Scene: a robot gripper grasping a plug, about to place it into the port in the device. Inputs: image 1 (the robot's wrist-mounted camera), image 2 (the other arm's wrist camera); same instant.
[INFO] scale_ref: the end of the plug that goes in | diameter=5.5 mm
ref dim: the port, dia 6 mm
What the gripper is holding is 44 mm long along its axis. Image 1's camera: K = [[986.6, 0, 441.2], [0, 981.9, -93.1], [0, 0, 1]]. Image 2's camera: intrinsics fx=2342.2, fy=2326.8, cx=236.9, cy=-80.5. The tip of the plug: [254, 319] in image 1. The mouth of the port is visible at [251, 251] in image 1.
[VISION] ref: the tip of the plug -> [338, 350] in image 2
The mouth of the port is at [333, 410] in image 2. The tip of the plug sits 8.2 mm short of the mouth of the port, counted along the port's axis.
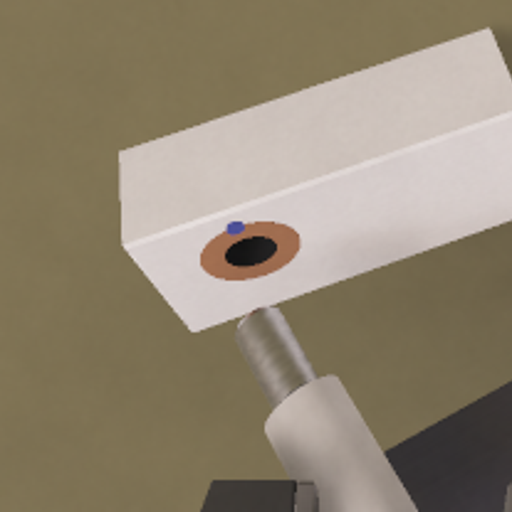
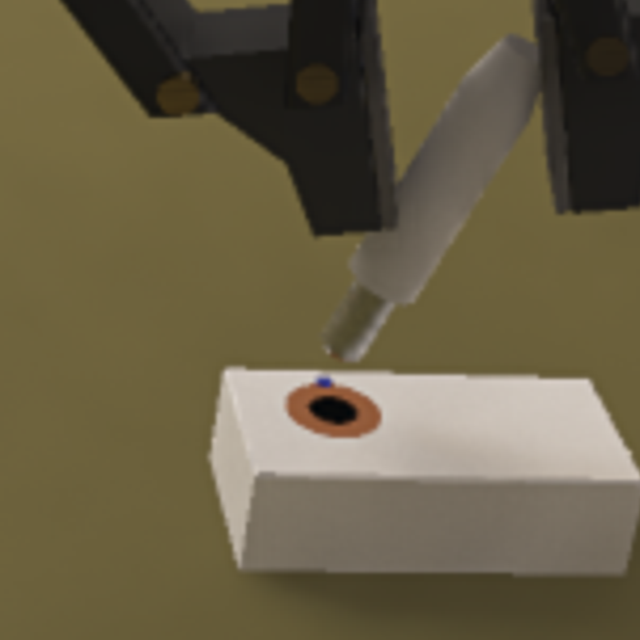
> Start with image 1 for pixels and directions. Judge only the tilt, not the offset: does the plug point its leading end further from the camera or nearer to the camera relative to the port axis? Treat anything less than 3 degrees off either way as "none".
none
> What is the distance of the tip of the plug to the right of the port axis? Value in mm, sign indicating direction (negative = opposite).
-0.7
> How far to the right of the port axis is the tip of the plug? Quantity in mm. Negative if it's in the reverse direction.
-0.7
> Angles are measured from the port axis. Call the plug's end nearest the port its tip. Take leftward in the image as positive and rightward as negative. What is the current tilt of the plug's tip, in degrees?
19°
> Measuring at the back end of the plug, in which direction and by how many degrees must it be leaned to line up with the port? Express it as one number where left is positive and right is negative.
+19°
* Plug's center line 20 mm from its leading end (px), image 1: [347, 485]
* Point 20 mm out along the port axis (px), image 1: [275, 425]
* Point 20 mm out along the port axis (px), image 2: [359, 263]
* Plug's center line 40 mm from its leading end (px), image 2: [507, 81]
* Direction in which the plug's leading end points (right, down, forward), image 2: [-0.45, 0.82, 0.36]
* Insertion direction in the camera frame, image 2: [-0.14, 0.92, 0.36]
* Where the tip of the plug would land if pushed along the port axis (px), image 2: [327, 409]
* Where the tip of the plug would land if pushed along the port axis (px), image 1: [245, 253]
